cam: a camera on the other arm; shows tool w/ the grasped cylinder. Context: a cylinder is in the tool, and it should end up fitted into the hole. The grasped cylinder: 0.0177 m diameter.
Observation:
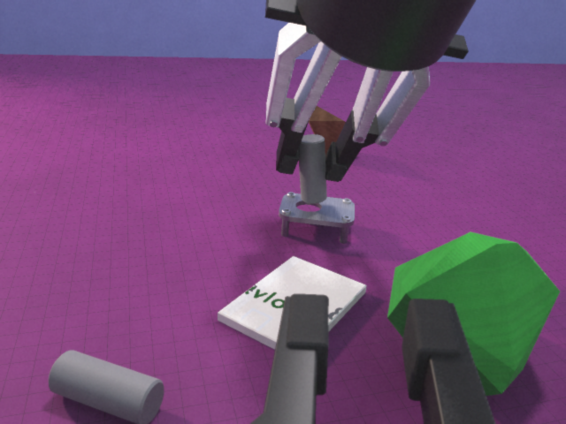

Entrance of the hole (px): (308, 205)
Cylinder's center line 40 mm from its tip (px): (311, 143)
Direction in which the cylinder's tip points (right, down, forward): [0.08, 0.89, 0.46]
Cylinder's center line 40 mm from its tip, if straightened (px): (319, 142)
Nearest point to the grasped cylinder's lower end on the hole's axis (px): (309, 198)
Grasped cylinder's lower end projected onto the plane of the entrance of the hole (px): (313, 206)
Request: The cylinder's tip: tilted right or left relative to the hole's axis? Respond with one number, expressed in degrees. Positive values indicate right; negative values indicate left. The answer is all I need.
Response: 8
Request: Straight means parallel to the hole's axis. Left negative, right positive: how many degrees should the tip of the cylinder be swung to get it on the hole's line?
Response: -8°
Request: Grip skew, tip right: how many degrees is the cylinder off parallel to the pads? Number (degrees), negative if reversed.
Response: 16
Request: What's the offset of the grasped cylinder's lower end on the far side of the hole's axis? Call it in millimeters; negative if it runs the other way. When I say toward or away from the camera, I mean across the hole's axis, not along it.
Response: 0
